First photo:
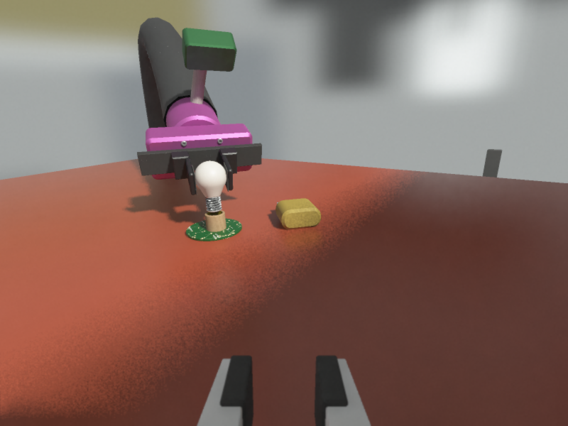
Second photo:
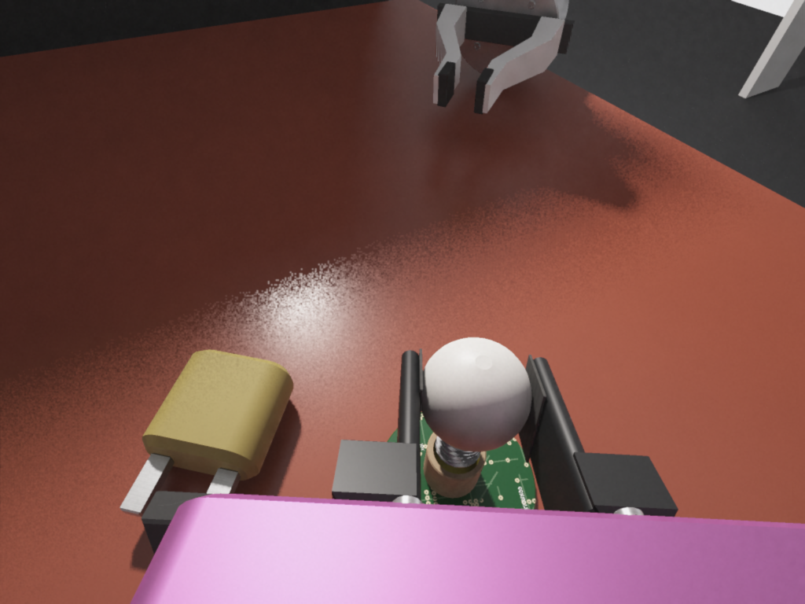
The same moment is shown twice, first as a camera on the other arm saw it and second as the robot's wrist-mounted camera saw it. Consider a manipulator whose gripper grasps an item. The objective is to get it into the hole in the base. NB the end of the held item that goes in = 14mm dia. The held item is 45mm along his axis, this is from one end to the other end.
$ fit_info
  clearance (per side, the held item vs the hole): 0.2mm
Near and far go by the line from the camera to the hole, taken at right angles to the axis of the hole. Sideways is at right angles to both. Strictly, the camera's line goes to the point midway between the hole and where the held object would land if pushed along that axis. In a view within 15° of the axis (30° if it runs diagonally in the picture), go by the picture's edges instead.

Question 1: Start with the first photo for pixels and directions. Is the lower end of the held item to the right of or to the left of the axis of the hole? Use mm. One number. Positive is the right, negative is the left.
0.0
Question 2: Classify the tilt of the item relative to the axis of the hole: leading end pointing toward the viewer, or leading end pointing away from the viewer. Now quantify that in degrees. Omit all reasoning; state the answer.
0 deg
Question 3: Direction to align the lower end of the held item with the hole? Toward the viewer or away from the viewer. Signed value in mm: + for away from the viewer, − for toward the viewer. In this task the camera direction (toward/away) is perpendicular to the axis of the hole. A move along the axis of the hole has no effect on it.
0.0
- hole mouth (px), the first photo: (214, 213)
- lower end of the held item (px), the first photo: (214, 209)
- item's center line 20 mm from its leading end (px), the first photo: (212, 188)
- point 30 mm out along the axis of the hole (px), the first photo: (211, 181)
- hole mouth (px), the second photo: (456, 450)
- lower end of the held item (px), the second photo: (458, 446)
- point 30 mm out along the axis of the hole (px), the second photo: (471, 401)
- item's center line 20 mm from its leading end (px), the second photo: (467, 414)
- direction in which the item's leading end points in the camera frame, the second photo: [-0.04, 0.66, 0.75]
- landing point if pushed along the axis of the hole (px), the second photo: (456, 450)
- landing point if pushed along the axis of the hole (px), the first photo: (214, 213)
